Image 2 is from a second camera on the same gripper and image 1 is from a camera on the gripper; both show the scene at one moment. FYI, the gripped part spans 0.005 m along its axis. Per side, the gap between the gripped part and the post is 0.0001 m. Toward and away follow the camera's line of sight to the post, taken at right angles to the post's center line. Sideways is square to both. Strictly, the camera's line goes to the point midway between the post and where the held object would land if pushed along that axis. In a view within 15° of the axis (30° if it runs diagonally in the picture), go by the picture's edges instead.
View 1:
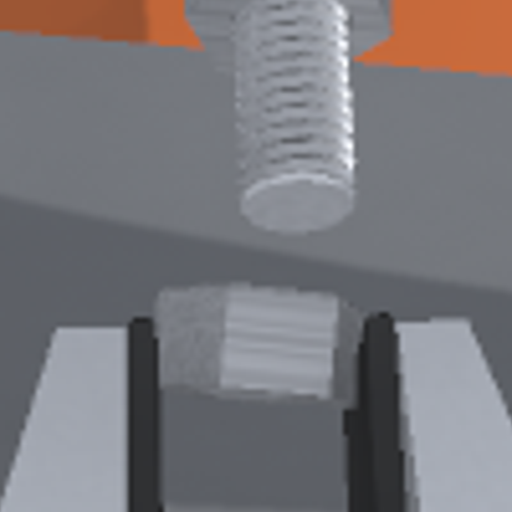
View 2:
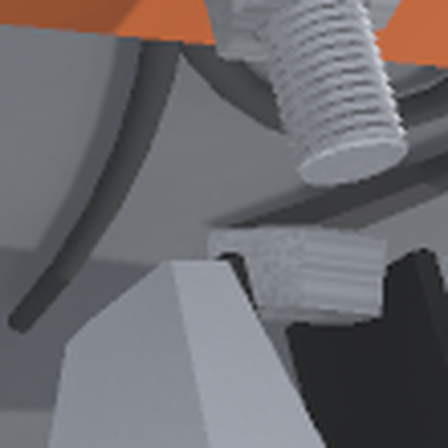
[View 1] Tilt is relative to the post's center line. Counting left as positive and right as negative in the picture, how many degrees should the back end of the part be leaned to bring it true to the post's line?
-7°

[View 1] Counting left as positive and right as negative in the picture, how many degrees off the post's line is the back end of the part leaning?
7°

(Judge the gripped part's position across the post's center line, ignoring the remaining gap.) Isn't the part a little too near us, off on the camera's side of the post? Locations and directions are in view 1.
No

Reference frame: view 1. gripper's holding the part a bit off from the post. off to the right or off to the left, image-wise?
to the left

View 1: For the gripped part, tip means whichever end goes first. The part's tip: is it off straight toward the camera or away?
Toward, by 18°.

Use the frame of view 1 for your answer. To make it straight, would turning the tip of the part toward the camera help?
No

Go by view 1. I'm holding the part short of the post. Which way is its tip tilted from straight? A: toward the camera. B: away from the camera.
A
